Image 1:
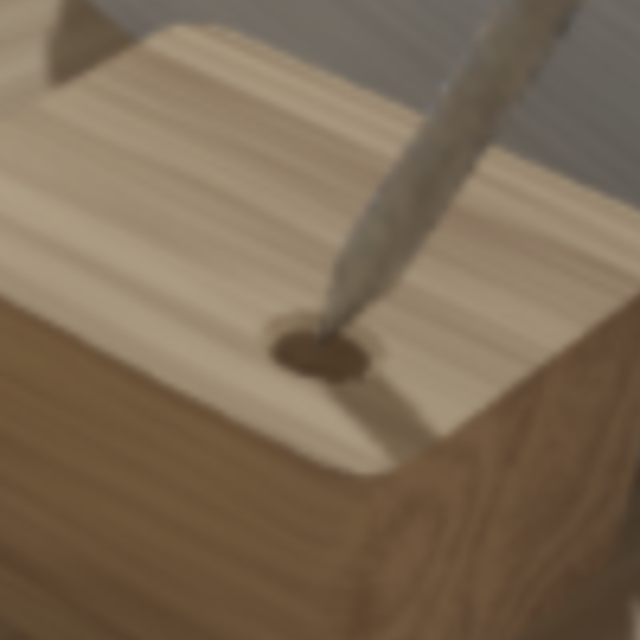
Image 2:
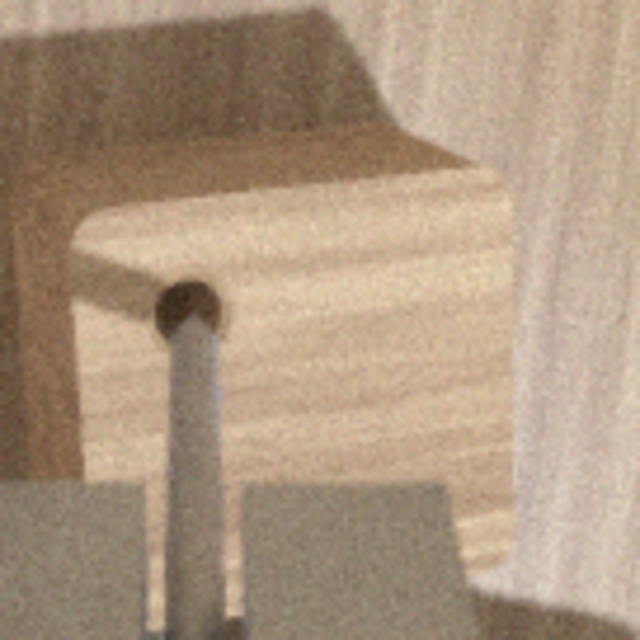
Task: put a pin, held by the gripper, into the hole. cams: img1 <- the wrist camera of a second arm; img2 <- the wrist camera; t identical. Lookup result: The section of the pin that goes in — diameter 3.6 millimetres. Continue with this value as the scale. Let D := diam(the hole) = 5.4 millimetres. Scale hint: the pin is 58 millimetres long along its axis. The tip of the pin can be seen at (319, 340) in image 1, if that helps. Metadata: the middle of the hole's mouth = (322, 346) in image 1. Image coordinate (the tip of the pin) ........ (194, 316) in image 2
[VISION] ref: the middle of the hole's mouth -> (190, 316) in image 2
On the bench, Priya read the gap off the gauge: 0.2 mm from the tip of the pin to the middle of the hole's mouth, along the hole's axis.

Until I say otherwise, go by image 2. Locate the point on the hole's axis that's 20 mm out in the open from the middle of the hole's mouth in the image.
(274, 387)
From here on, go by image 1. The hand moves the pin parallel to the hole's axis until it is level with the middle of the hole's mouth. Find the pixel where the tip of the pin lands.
(319, 344)
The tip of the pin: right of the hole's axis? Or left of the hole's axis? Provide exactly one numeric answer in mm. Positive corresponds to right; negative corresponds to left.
-0.2
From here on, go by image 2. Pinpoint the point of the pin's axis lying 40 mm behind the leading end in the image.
(194, 594)
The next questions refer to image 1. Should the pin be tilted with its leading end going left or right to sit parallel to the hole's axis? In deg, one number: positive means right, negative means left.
19
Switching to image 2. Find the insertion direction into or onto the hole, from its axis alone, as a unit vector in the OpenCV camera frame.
[-0.29, -0.29, 0.91]
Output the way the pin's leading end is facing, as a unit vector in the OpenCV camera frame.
[-0.01, -0.46, 0.89]
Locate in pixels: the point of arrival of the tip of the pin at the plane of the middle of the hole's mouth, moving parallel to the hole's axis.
(193, 315)
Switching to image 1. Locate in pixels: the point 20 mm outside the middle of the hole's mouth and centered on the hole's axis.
(377, 29)
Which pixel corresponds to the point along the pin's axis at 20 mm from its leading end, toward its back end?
(501, 63)
